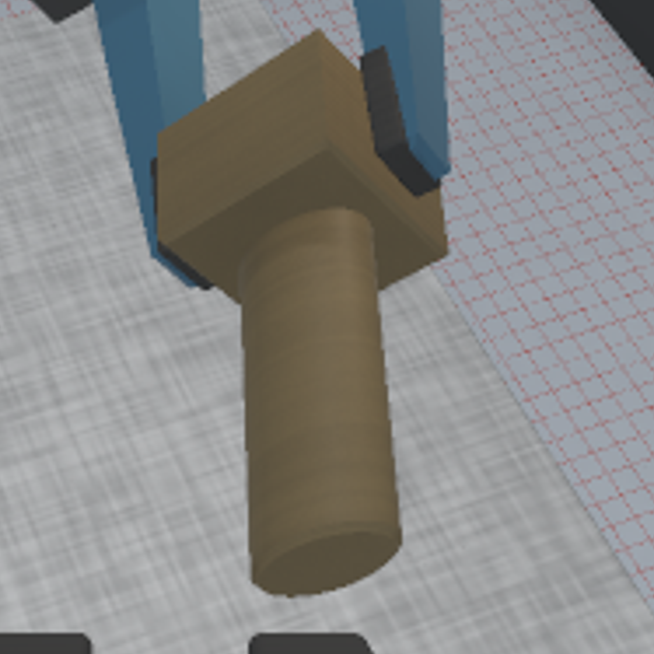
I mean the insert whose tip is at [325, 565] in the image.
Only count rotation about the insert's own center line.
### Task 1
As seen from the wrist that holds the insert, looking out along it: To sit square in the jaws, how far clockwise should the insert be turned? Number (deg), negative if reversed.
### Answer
-7
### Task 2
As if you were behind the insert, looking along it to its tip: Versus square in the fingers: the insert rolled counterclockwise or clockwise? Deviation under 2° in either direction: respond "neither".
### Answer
Clockwise
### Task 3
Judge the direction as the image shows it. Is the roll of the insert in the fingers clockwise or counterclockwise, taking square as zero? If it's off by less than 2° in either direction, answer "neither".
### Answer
Counterclockwise
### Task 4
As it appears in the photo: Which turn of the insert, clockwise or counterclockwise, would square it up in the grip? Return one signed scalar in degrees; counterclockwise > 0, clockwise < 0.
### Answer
-7
